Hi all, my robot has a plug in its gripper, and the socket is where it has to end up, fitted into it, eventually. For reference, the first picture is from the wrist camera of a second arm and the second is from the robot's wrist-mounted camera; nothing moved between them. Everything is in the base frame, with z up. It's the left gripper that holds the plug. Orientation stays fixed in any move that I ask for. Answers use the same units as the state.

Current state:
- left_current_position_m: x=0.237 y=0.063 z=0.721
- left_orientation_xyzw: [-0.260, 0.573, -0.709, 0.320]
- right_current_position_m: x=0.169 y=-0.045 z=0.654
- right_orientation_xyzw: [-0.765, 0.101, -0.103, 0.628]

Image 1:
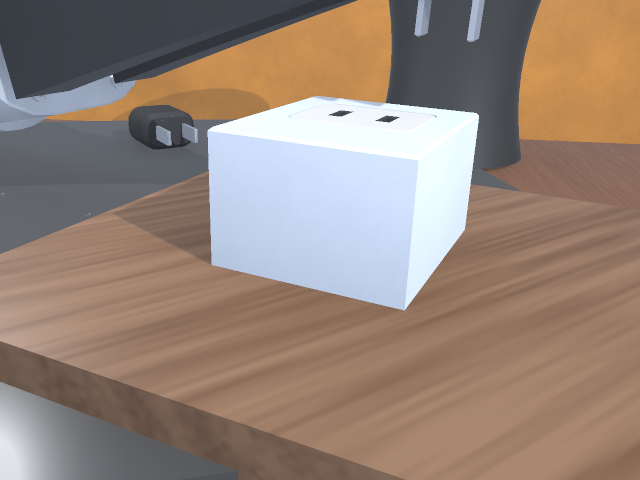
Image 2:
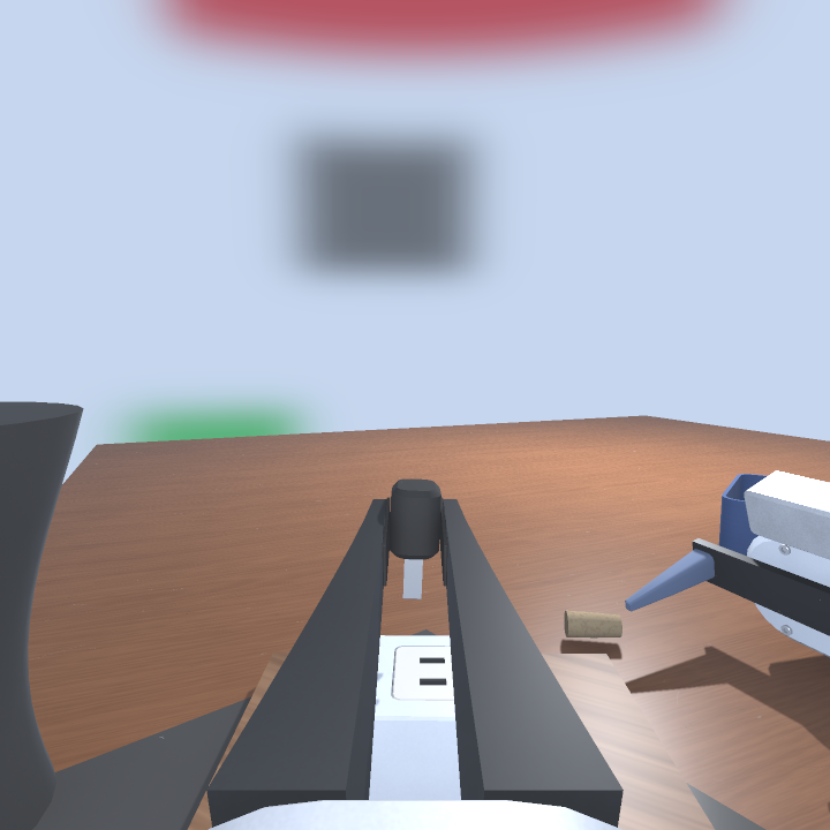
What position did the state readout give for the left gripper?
x=0.237 y=0.063 z=0.721
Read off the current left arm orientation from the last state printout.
[-0.260, 0.573, -0.709, 0.320]
